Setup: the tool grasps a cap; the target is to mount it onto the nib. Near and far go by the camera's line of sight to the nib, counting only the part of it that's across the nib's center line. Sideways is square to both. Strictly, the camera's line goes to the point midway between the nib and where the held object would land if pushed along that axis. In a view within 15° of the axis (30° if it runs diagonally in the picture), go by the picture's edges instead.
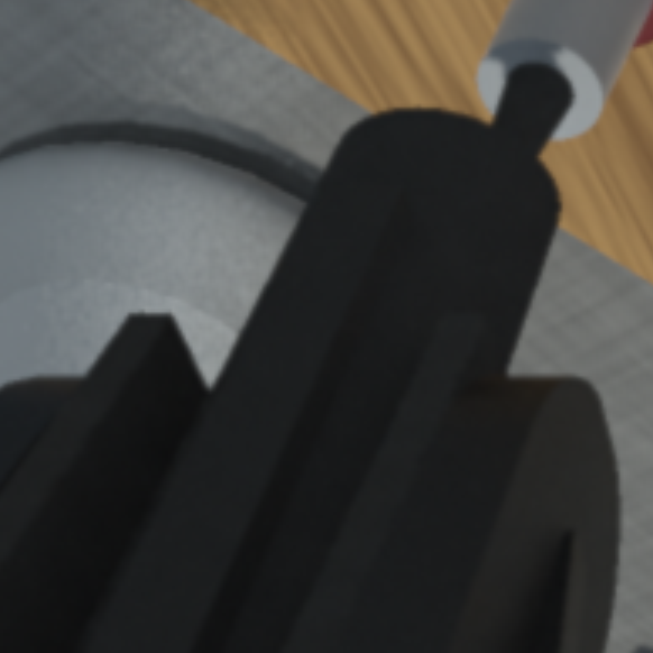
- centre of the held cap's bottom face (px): x=450, y=186
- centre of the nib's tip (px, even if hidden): x=496, y=180
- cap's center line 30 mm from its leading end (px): x=260, y=631
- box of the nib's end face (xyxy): [473, 162, 518, 197]
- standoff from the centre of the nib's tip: 5.0 mm
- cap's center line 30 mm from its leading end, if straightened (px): x=238, y=590
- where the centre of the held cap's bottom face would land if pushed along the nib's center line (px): x=475, y=138
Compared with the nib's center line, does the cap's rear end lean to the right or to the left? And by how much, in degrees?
right, 3.2 degrees
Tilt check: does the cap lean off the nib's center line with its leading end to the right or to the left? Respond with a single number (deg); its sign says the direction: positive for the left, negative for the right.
3.2
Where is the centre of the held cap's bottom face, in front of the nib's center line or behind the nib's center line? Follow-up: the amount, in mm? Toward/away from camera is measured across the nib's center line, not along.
in front, 2.6 mm
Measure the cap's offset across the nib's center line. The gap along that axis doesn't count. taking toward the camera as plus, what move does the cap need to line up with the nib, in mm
-2.6 mm
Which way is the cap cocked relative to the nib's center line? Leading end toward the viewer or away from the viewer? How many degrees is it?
toward, 5.5 degrees
